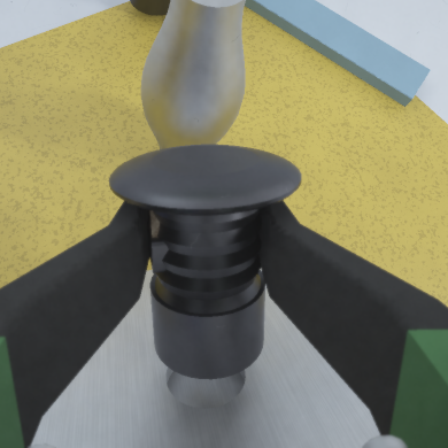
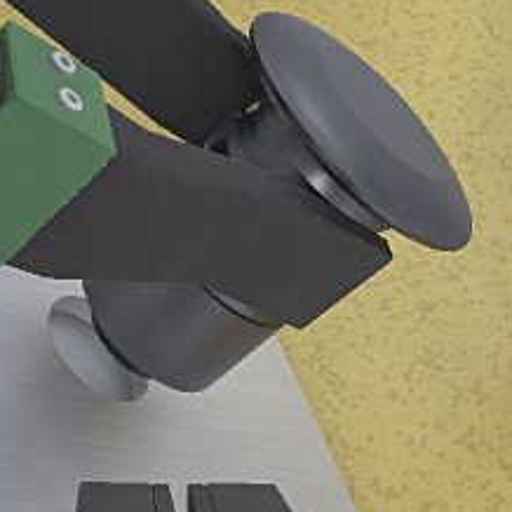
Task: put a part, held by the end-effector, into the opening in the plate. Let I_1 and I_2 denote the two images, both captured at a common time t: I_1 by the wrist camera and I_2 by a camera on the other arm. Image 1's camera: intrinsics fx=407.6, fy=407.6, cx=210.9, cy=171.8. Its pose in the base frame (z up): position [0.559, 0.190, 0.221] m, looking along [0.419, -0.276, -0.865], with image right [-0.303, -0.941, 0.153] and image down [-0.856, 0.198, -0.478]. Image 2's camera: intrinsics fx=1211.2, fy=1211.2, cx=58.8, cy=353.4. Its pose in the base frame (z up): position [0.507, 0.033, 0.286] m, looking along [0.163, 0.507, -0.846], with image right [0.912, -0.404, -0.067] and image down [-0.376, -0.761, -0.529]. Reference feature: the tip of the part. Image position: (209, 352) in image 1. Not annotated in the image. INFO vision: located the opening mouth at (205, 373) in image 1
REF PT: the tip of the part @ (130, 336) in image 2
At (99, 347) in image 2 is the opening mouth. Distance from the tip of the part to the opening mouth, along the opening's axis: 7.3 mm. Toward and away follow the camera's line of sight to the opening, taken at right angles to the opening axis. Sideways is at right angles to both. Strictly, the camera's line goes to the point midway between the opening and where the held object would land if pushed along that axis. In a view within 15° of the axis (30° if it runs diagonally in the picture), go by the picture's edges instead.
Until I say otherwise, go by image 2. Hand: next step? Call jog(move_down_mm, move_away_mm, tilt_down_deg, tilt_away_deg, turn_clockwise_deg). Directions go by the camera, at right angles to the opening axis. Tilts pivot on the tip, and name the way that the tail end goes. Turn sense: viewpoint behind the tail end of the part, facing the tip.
jog(-2.8, -0.5, 0, -1, 0)
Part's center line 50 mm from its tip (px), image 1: (206, 224)
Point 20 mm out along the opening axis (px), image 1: (205, 327)
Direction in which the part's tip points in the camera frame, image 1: [0.02, 0.95, 0.31]
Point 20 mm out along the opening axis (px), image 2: (159, 293)
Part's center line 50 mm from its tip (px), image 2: (296, 188)
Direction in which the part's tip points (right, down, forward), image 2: [-0.62, 0.57, 0.54]
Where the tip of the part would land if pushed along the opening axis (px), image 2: (109, 356)
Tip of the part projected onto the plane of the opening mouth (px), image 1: (209, 368)
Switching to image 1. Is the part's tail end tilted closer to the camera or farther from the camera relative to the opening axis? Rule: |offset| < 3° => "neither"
neither
